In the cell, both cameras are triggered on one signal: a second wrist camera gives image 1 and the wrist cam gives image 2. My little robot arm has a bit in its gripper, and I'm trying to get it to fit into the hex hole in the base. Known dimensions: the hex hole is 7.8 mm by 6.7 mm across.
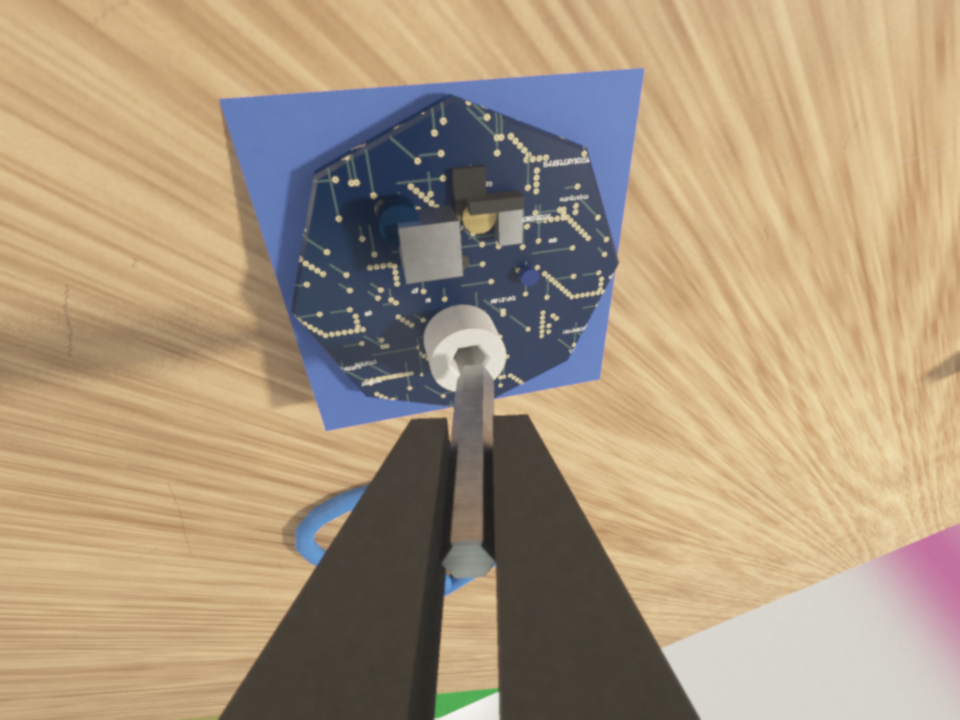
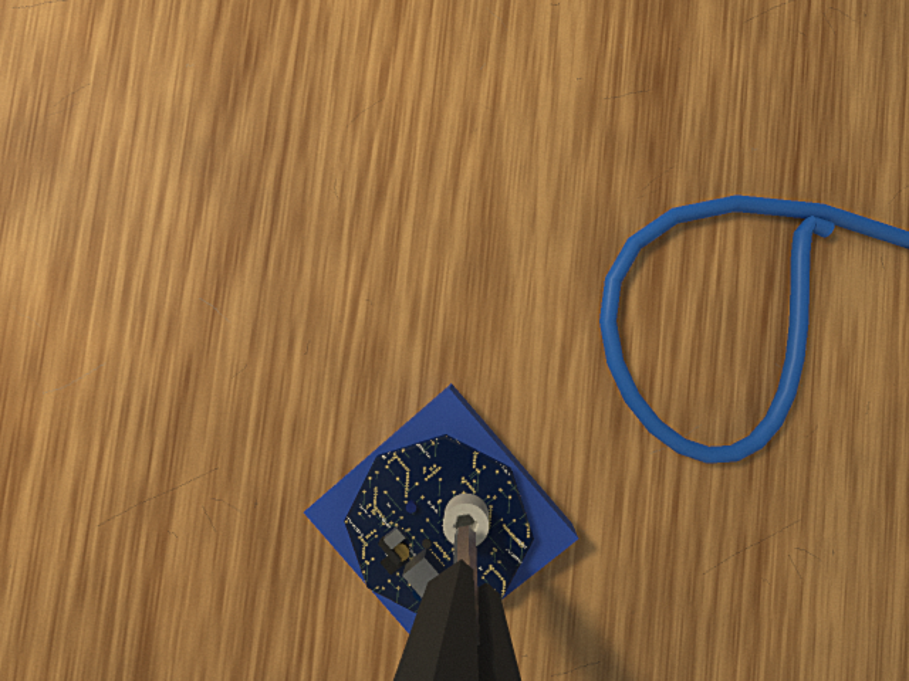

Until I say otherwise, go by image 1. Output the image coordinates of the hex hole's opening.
(468, 361)
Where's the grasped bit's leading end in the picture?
(475, 378)
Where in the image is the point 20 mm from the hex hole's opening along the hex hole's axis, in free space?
(494, 429)
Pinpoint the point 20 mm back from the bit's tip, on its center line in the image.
(472, 442)
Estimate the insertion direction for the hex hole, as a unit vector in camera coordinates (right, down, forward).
[-0.24, -0.57, 0.78]
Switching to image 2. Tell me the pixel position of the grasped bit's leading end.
(464, 533)
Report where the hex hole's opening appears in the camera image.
(465, 525)
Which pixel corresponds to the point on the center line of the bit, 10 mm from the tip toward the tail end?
(465, 555)
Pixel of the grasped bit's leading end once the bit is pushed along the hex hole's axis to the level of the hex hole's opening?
(465, 526)
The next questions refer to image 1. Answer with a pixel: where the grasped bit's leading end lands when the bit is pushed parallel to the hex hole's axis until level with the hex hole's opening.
(468, 361)
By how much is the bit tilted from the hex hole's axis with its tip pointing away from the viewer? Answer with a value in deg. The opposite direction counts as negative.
11.8
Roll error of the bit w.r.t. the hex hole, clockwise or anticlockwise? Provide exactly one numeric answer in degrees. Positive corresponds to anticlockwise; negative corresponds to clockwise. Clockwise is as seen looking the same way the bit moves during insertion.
0.0
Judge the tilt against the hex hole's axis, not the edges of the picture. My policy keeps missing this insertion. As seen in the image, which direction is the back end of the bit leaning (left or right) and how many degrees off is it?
Left, 11.2 degrees
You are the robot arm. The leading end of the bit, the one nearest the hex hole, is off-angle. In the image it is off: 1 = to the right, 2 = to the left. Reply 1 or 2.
1
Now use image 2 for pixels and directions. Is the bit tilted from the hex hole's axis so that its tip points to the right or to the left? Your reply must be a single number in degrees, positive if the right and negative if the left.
-3.6
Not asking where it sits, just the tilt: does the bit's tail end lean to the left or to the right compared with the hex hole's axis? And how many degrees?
3.6 degrees right
